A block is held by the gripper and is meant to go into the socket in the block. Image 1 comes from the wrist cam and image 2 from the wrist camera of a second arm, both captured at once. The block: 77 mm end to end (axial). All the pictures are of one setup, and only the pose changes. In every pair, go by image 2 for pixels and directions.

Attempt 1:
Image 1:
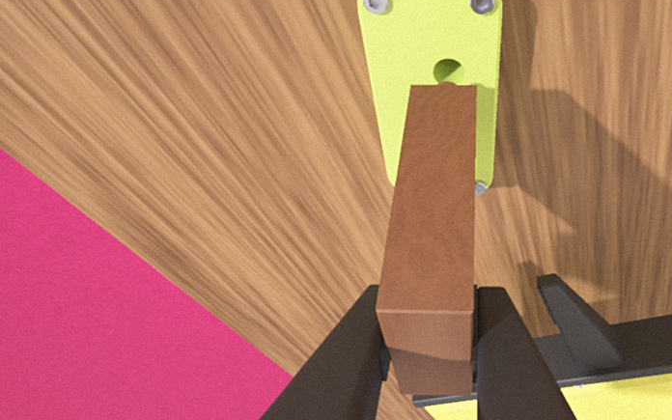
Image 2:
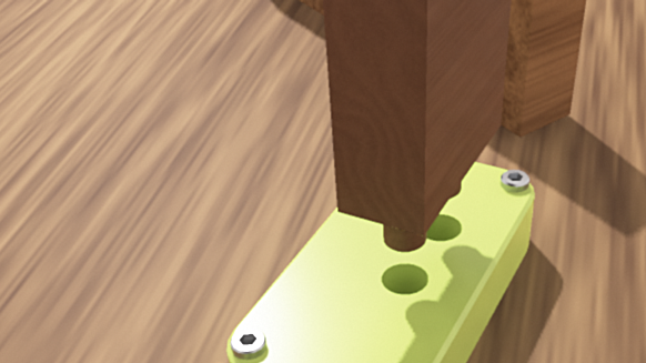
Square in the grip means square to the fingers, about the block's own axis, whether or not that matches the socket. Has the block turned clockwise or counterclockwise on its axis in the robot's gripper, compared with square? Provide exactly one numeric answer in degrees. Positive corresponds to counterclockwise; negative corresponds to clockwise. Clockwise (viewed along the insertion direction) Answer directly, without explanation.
0
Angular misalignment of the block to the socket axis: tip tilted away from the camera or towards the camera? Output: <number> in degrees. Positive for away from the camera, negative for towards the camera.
0
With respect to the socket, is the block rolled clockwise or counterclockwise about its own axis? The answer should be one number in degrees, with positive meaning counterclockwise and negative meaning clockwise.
0
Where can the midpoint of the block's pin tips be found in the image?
(423, 214)
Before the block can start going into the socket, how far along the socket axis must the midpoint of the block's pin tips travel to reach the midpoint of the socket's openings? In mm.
9.7 mm

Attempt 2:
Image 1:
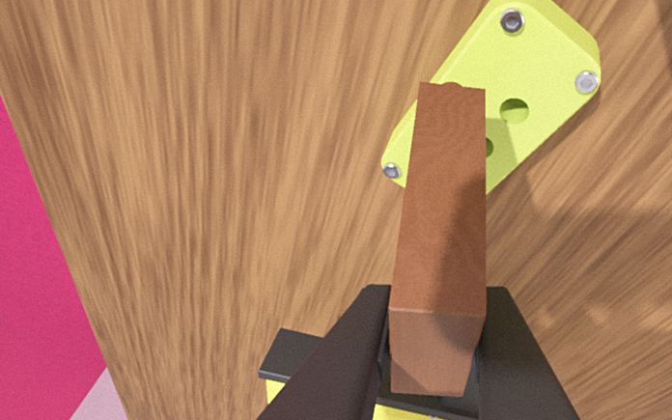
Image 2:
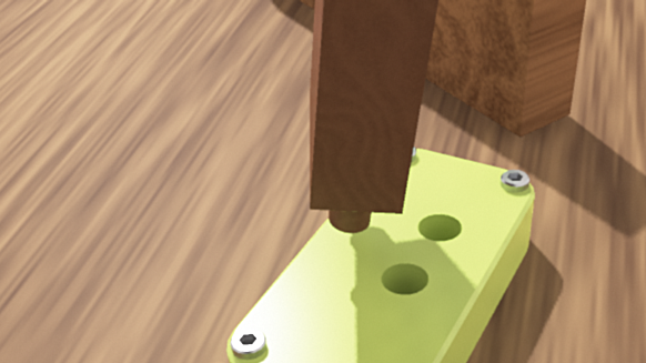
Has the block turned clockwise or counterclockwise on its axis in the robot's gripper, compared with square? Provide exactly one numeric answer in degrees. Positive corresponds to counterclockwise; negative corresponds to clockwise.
-6
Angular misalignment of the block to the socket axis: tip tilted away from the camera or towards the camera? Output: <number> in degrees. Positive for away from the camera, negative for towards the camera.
3
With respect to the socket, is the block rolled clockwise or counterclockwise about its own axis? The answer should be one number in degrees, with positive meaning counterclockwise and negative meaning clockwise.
29
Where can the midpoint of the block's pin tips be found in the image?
(347, 192)
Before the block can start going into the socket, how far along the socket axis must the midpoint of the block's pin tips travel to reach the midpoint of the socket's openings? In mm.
10.3 mm

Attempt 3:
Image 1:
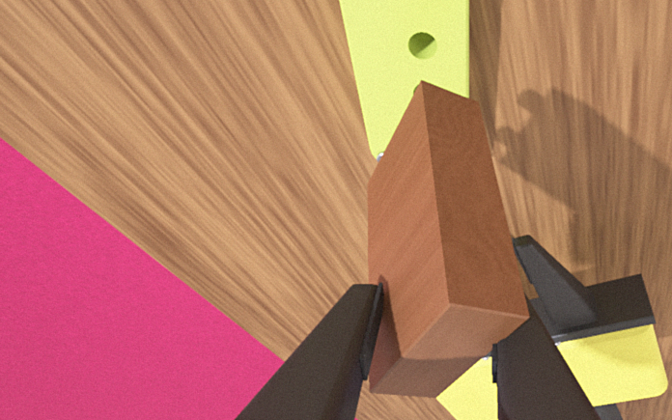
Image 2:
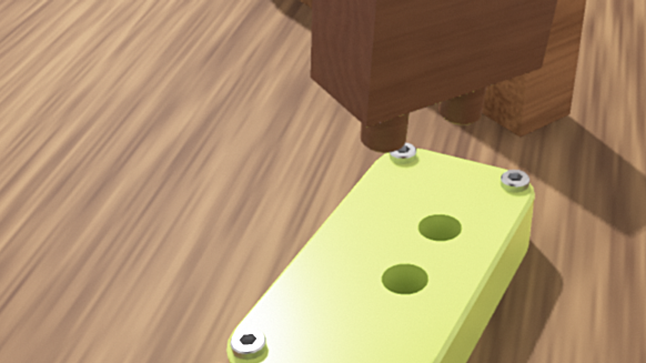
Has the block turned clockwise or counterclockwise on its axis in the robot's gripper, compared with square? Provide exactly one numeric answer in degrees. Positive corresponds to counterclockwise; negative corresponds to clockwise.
-29
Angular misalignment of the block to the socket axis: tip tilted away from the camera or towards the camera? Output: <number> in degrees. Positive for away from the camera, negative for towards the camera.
2
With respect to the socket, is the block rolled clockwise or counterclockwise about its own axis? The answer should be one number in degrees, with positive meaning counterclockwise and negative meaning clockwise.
-29
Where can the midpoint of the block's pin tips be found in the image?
(422, 127)
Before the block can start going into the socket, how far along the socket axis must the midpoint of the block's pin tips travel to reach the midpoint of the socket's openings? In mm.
28.2 mm
